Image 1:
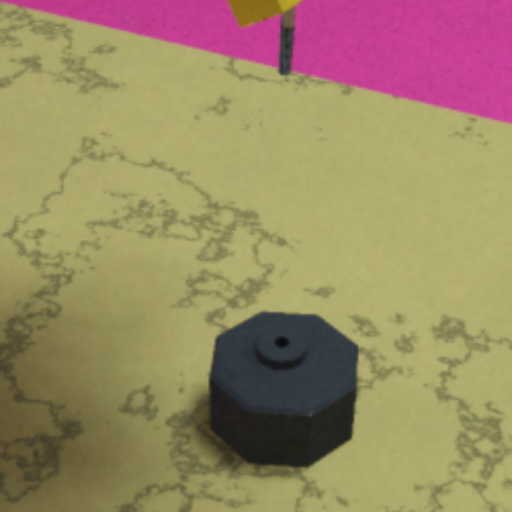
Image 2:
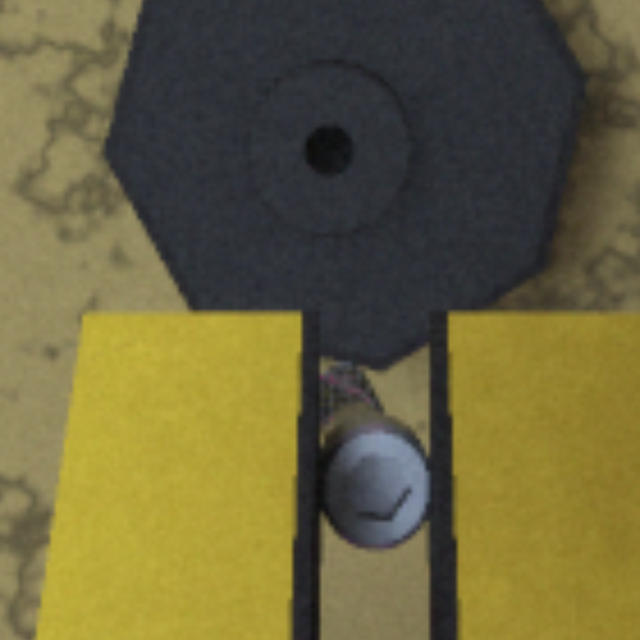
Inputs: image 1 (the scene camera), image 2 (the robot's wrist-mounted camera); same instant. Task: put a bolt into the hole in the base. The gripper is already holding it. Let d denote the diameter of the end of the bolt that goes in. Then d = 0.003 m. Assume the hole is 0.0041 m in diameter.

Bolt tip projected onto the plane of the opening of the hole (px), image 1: (276, 346)
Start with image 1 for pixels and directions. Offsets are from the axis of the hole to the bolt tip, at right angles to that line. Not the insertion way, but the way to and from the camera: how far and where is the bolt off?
1.8 mm too close to the camera
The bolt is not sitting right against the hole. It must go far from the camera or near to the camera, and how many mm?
Far from the camera, by 1.8 mm.
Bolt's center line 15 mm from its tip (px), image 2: (362, 449)
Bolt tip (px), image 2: (342, 395)
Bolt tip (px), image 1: (284, 72)
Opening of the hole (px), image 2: (329, 150)
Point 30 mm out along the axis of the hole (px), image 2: (320, 213)
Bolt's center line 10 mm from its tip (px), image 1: (287, 32)
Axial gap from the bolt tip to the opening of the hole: 81.1 mm
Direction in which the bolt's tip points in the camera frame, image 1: [-0.05, 0.68, 0.73]
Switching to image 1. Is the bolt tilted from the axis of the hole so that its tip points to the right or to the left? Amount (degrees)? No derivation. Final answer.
1.7 degrees left
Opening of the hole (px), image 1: (281, 342)
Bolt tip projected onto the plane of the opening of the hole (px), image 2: (355, 151)
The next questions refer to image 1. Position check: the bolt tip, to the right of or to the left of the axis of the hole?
Left
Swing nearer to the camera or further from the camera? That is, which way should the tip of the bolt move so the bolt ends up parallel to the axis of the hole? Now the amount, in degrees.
6.0 degrees nearer
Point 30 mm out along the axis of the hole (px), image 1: (284, 252)
